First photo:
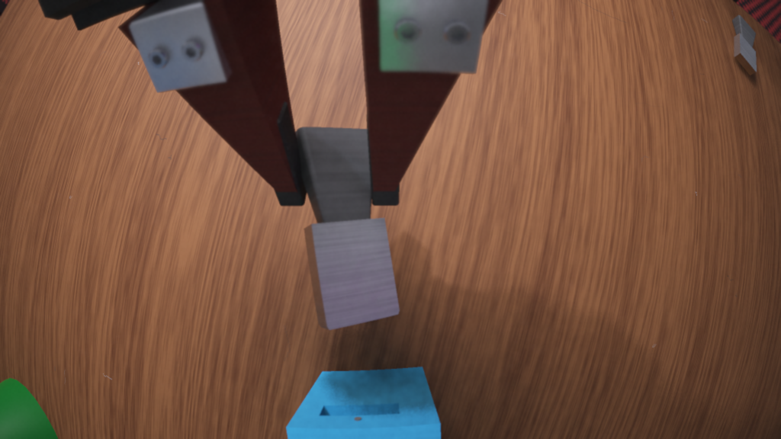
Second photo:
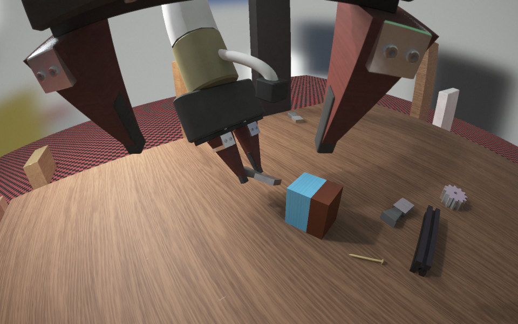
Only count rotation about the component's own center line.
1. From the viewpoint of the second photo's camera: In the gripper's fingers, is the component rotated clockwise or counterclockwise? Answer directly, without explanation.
Clockwise
